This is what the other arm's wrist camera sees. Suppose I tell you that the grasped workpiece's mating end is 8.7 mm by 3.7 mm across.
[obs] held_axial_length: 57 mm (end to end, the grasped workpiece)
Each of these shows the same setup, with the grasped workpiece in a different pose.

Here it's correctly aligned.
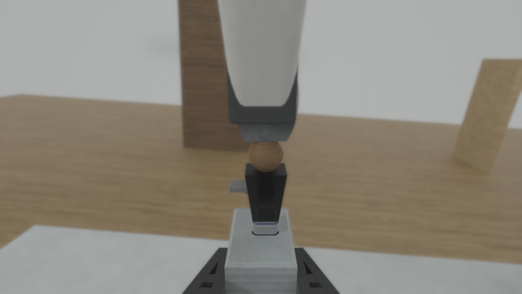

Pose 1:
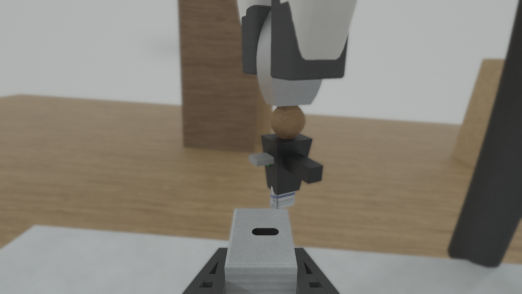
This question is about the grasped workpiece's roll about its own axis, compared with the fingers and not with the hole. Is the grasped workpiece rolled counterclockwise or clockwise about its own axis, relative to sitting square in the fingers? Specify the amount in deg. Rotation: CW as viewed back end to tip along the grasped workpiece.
counterclockwise, 3.2 deg
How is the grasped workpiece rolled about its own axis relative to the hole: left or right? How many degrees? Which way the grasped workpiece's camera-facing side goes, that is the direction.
right, 28.1 deg
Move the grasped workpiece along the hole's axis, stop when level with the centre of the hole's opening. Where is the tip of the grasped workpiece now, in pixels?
(281, 230)

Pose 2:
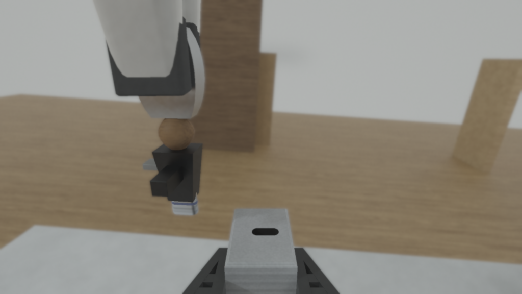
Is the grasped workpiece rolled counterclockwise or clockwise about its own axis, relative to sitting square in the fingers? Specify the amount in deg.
clockwise, 9.7 deg
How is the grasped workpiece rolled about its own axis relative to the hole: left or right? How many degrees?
left, 6.0 deg
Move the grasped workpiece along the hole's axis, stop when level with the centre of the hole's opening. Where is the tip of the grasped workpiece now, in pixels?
(187, 228)

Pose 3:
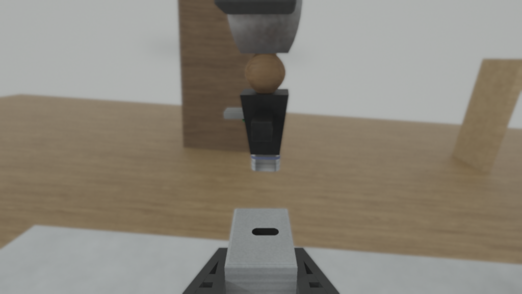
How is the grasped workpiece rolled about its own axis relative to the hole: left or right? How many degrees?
left, 4.3 deg
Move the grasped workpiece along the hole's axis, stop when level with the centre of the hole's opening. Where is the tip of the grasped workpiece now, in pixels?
(265, 234)

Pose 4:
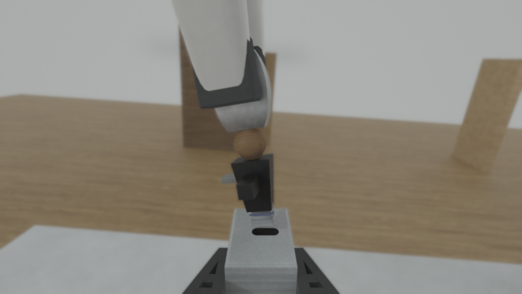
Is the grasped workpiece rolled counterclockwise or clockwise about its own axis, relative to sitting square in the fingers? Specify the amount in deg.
0.0 deg
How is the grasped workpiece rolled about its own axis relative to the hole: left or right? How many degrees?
left, 10.0 deg
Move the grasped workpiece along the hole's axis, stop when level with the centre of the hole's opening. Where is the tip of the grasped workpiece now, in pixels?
(263, 229)

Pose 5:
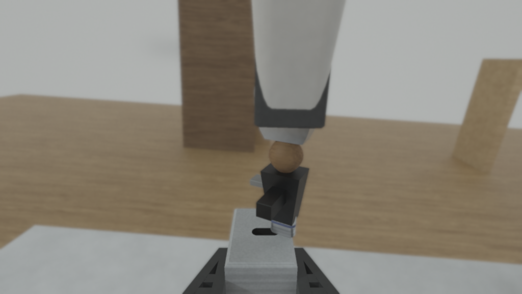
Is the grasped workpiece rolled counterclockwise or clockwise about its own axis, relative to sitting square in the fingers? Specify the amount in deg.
clockwise, 27.7 deg
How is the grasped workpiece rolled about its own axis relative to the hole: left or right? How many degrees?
left, 27.7 deg
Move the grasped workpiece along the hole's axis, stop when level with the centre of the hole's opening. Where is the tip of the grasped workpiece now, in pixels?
(282, 232)

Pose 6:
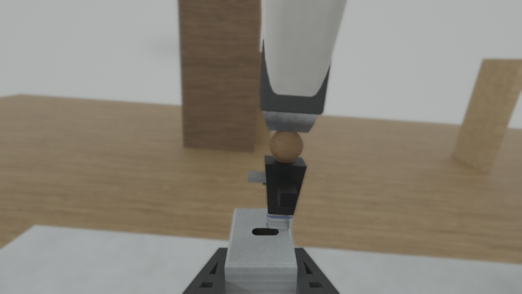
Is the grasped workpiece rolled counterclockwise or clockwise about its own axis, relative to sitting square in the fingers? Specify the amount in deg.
clockwise, 0.2 deg
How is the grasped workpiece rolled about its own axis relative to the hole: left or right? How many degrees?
right, 0.8 deg
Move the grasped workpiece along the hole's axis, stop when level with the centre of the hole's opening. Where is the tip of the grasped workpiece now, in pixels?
(278, 231)

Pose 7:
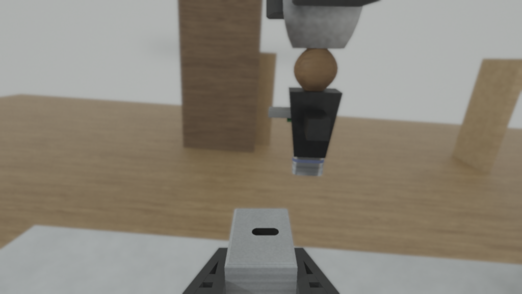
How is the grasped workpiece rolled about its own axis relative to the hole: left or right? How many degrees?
left, 4.8 deg
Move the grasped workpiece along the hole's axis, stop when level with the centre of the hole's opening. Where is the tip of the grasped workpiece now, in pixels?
(302, 245)
